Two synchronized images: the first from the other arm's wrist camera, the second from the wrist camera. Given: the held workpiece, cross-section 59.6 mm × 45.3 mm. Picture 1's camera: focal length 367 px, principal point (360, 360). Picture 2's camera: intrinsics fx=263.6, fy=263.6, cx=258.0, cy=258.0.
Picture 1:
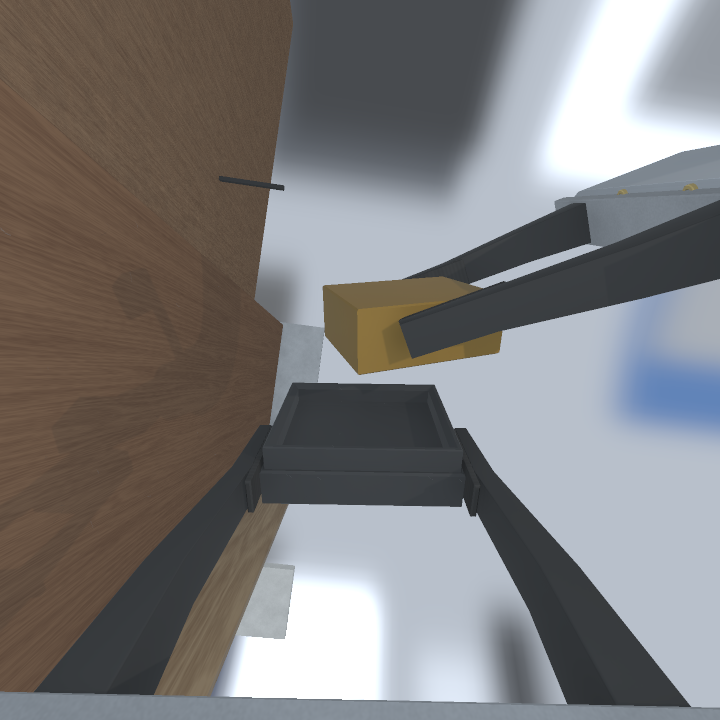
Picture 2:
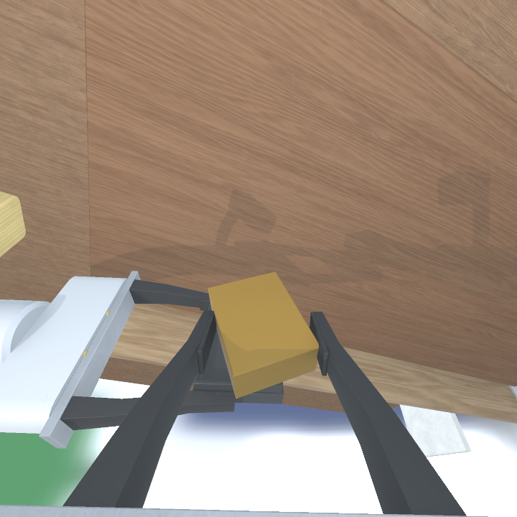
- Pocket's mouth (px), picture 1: (363, 410)
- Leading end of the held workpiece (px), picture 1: (406, 344)
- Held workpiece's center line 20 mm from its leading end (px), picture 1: (408, 298)
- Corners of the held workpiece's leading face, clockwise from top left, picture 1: (326, 337), (438, 323), (496, 353), (358, 375)
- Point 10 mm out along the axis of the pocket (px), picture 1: (363, 388)
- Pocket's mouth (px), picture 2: (241, 336)
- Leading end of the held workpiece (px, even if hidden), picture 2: (258, 338)
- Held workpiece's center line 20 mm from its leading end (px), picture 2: (258, 317)
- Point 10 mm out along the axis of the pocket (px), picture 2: (241, 327)
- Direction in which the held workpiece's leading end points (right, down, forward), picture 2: [0.00, 0.78, 0.63]
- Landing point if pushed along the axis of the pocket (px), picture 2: (257, 359)
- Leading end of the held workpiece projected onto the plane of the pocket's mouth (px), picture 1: (403, 398)

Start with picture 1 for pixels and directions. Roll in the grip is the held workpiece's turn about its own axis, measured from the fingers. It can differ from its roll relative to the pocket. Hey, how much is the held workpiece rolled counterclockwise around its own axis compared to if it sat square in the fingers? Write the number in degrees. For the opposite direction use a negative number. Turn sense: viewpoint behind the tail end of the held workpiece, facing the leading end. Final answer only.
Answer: 20

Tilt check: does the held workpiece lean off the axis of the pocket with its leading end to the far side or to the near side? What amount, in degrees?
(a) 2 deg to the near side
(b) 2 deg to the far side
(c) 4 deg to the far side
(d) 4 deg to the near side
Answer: b

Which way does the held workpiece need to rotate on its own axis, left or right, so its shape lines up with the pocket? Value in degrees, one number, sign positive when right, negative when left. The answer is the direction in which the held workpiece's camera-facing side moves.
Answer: -20

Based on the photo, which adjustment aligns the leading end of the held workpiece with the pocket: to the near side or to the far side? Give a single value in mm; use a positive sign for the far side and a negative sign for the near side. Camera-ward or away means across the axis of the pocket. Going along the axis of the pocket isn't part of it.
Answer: -13.2

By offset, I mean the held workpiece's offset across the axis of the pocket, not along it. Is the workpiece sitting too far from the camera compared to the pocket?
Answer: Yes

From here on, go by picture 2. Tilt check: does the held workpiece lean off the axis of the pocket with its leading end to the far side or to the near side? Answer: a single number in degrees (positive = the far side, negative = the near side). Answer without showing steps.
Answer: -1
